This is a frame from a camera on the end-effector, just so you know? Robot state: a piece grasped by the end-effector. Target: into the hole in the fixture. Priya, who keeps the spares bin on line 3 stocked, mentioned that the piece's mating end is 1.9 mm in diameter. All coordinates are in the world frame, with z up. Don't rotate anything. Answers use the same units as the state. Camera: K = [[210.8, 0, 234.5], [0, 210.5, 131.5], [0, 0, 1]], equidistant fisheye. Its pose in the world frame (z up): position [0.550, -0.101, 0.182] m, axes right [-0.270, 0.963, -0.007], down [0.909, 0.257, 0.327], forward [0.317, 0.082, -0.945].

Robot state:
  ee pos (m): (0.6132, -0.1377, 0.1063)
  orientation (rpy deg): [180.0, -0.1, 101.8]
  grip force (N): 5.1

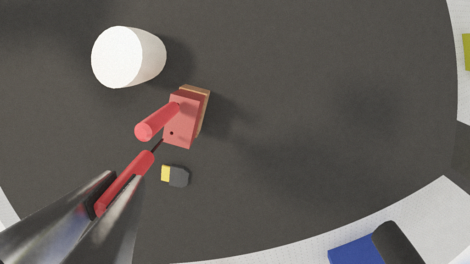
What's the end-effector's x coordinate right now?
0.6132 m

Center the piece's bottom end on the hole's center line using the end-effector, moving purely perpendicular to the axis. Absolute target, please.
(0.6133, -0.1355, 0.1063)
